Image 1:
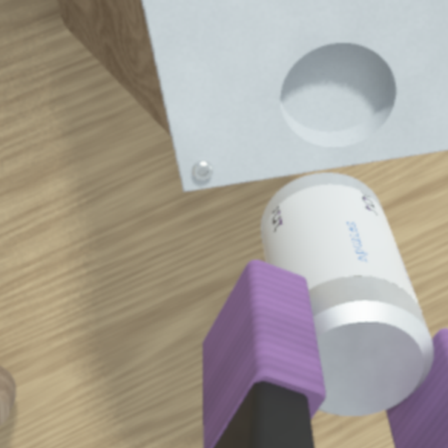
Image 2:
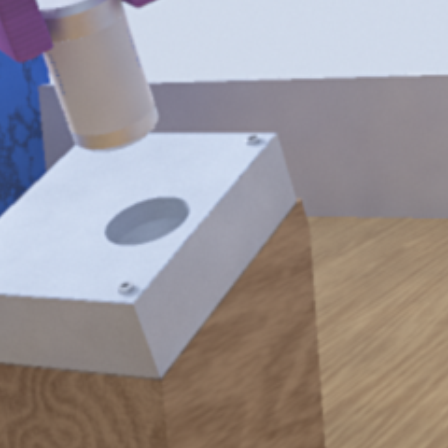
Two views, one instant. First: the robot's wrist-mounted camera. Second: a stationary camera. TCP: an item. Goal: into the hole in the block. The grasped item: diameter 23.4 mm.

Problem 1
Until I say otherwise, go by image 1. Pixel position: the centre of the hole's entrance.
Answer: [338, 96]
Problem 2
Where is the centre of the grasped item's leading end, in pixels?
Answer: [320, 219]
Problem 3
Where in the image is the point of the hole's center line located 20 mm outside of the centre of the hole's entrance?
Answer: [352, 139]
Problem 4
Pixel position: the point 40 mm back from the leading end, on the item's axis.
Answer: [358, 361]
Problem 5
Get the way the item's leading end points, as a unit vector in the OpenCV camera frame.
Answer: [-0.02, -0.49, 0.87]
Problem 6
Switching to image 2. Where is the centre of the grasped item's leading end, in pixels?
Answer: [118, 134]
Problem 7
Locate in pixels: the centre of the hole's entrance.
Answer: [147, 220]
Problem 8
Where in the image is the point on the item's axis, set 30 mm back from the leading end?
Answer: [84, 34]
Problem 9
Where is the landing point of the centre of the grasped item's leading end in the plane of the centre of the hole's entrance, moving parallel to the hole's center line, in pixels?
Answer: [155, 239]
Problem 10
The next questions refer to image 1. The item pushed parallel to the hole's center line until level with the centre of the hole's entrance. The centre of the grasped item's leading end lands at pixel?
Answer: [300, 136]
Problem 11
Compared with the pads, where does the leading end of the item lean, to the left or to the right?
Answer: Left
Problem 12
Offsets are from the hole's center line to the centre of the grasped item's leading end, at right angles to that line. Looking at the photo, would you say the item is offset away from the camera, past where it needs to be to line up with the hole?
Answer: Yes
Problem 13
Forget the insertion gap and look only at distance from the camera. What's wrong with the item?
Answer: Too far from the camera.
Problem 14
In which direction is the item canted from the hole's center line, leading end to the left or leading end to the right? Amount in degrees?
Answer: Left, 1°
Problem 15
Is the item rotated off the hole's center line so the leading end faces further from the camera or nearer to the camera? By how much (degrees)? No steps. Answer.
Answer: 0°
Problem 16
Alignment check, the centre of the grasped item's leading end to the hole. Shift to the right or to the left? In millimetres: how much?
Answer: Right, 10.4 mm
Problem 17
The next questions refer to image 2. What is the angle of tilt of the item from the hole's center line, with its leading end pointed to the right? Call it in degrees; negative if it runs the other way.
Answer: -1
